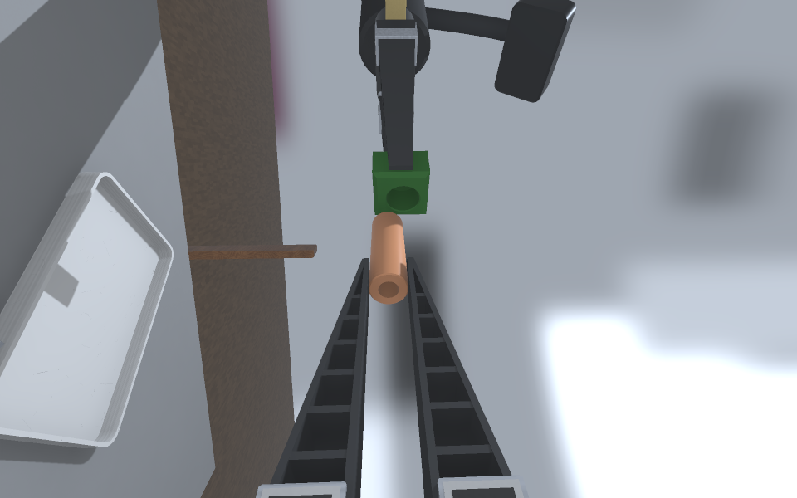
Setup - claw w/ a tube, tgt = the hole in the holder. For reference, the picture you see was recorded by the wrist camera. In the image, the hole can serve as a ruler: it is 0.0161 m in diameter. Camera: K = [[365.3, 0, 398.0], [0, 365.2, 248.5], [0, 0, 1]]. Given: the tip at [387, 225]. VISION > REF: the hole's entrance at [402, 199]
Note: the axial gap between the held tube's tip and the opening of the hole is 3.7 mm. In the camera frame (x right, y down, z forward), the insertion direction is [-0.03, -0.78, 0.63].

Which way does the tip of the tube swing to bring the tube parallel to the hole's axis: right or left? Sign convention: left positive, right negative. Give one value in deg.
-1

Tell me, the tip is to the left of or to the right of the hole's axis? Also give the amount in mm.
8 mm left

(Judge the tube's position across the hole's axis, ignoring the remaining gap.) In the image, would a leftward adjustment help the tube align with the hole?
No

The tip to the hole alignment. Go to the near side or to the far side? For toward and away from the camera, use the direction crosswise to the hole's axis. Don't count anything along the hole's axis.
Near side

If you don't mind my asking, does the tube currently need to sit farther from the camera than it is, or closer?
closer

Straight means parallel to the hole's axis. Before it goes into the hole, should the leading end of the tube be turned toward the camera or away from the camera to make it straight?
toward

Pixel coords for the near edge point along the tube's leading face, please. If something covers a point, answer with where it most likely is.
[386, 211]

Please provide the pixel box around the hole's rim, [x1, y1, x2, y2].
[386, 186, 419, 211]

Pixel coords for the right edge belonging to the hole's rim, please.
[419, 198]

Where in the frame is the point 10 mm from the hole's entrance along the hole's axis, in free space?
[403, 214]

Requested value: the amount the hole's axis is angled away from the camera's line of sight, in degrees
43

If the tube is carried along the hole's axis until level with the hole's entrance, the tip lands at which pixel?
[387, 220]

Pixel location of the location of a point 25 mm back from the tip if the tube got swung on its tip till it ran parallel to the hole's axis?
[387, 265]
